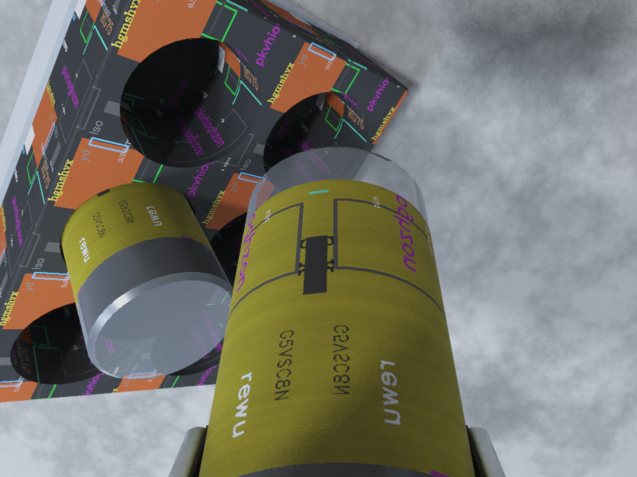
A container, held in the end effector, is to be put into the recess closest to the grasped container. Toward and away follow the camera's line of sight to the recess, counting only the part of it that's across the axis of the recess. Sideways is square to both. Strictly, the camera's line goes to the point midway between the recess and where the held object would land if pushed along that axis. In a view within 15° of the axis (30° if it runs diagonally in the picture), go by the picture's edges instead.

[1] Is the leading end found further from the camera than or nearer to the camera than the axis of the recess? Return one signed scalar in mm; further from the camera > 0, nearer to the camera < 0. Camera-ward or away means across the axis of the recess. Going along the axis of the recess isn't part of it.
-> 9.2
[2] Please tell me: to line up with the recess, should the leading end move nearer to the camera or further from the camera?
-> Nearer
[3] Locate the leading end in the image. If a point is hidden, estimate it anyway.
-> (337, 213)
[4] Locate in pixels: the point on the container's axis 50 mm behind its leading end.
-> (337, 359)
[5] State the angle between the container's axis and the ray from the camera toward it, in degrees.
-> 43.5 degrees
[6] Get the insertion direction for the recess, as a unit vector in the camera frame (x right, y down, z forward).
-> [-0.49, -0.57, 0.66]
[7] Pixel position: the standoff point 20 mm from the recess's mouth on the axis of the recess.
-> (213, 133)
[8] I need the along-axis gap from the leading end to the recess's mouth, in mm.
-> 76.9 mm
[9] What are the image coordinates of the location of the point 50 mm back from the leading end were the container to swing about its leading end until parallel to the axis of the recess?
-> (437, 335)
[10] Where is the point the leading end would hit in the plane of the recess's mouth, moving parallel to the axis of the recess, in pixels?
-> (242, 98)
